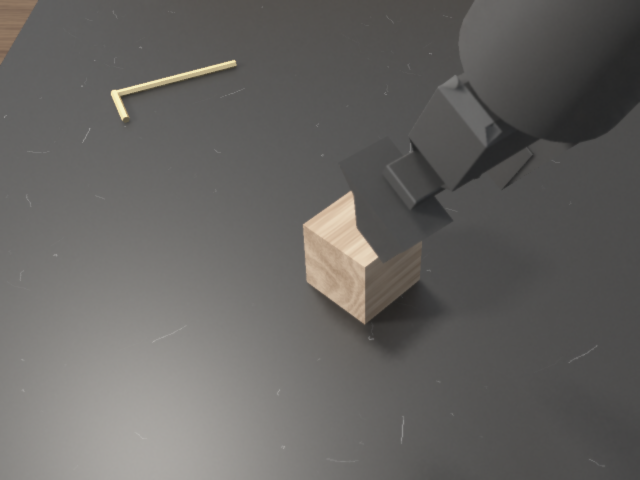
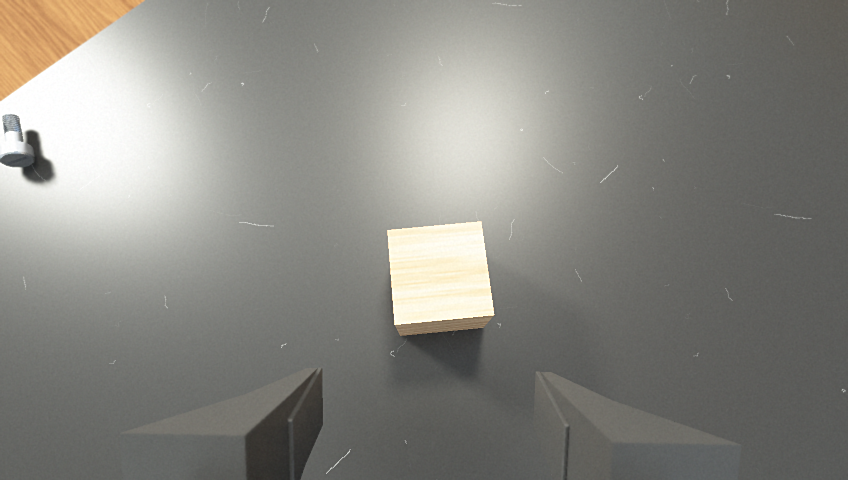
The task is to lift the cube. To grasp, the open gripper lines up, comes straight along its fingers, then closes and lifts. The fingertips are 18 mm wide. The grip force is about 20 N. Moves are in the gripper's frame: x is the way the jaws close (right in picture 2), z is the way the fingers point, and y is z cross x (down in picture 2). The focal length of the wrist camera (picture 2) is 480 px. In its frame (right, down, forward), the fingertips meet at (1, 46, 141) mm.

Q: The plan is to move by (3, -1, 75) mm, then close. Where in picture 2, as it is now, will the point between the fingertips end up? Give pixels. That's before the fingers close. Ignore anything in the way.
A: (436, 318)

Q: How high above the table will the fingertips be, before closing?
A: 23 mm

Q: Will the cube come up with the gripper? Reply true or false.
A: true

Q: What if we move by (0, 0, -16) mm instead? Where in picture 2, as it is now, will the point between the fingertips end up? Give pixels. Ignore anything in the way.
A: (427, 426)

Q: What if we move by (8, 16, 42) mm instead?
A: (447, 386)

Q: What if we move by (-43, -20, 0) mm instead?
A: (279, 330)

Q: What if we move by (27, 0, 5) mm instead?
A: (516, 391)

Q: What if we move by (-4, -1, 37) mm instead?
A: (418, 349)

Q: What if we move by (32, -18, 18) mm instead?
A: (528, 322)
